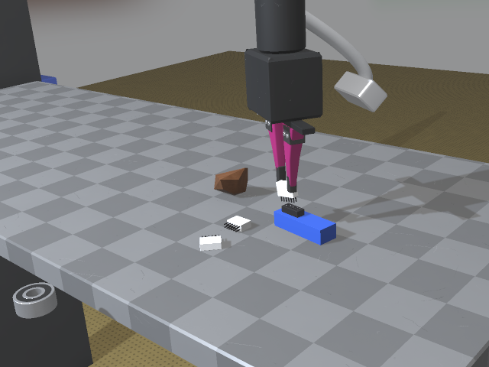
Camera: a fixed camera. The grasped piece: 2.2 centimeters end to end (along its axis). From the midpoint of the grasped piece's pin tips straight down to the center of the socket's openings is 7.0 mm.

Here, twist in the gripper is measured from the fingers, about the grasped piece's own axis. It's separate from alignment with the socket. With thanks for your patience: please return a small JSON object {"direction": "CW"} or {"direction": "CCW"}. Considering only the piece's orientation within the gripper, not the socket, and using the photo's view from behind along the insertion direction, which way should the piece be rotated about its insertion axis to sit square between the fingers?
{"direction": "CW"}

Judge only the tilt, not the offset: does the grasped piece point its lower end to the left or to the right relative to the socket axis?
right

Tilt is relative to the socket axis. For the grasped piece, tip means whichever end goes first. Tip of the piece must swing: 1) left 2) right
1

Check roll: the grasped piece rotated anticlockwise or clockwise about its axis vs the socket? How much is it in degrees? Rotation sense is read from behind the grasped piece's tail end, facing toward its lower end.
6° anticlockwise

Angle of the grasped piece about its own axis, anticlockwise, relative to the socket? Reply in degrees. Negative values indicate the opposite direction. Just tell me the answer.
6

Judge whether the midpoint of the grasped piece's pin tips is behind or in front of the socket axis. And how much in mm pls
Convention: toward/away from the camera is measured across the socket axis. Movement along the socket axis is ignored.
Hard to tell from this view: probably between 8.0 mm in front and 4.0 mm behind. A closer look or another angle would help.

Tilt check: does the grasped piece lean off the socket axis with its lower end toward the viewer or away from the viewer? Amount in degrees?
4° toward
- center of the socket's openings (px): (292, 207)
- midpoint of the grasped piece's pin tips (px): (289, 201)
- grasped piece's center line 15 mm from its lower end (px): (286, 188)
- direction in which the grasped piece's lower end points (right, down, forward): [0.17, 0.95, 0.28]
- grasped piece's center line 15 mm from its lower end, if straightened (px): (288, 188)
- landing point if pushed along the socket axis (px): (289, 207)
